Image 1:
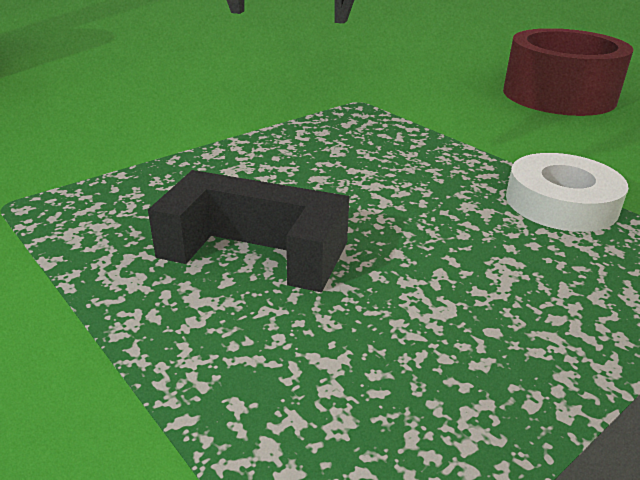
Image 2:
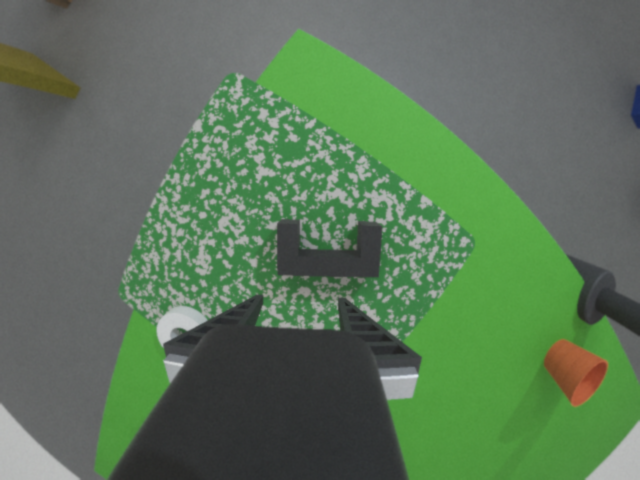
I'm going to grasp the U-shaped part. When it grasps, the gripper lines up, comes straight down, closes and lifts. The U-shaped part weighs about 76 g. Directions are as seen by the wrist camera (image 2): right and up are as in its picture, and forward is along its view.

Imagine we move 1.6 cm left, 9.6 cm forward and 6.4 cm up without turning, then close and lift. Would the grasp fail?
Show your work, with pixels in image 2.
Open fingertips: (266, 208) and (313, 209)
Their height above the table: 1.7 cm
Way in: clear.
Between the pads: nothing. They close 0.9 cm to the side of it.
Answer: Yes

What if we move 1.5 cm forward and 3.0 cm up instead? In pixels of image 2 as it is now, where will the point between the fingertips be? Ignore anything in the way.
(301, 248)

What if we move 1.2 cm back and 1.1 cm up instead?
(298, 285)
